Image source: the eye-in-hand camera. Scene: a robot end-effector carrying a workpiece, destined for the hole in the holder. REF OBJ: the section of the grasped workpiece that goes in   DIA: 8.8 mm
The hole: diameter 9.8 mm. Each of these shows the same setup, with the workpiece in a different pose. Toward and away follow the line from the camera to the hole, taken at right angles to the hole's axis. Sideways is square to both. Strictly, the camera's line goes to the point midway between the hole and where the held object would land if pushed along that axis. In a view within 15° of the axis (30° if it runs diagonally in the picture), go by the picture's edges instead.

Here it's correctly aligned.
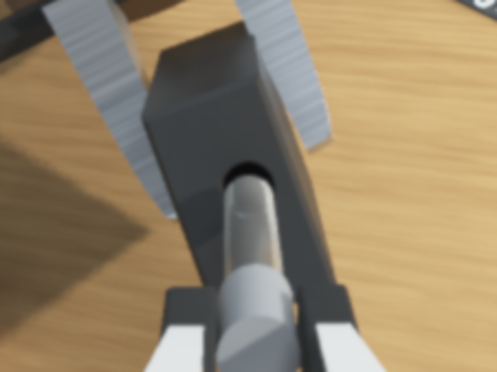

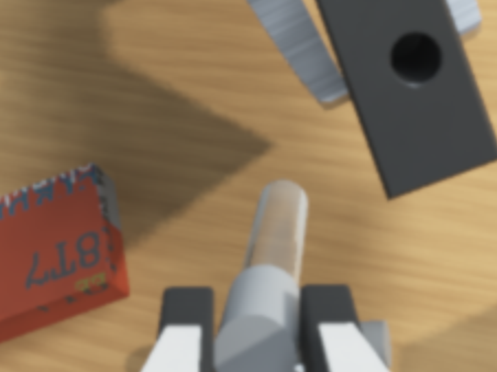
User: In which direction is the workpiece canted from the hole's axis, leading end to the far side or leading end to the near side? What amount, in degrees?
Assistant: Far side, 2.0°
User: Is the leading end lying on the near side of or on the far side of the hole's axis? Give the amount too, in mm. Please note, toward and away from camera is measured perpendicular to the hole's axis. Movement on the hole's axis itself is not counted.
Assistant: Far side, 15.5 mm
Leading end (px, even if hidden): (283,202)
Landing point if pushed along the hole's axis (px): (282,186)

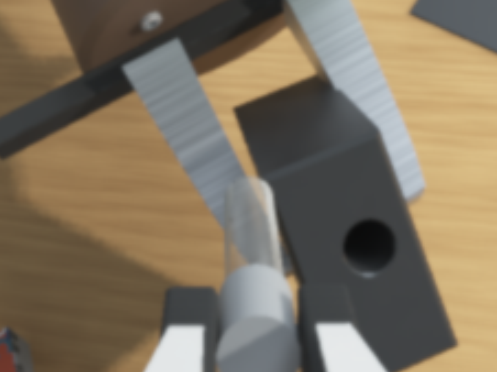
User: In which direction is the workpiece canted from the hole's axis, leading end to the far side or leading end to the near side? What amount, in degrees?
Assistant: Near side, 0.6°
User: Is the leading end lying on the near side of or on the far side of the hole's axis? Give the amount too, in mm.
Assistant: Near side, 18.9 mm
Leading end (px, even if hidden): (248,198)
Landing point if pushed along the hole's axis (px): (248,197)
